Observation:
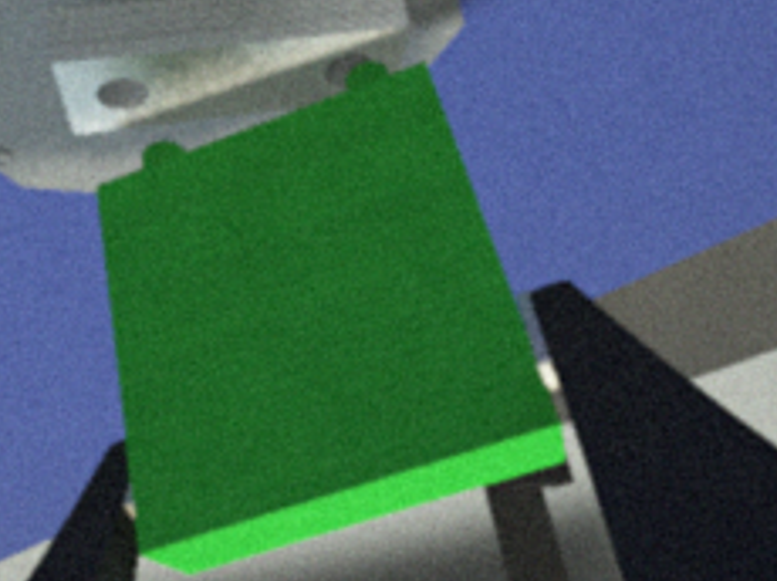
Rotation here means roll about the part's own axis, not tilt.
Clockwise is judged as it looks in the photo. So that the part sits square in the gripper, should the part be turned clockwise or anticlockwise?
Anticlockwise

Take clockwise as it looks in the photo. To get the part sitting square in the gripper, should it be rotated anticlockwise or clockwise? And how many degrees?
Anticlockwise, 6°
